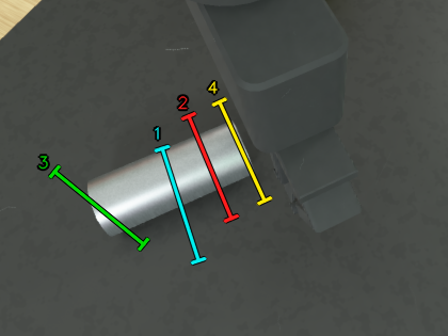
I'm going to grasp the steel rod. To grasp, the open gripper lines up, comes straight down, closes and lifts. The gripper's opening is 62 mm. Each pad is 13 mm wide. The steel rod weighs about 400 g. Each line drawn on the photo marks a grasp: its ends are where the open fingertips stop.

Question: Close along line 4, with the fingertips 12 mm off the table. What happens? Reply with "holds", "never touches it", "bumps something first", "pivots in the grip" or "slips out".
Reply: holds
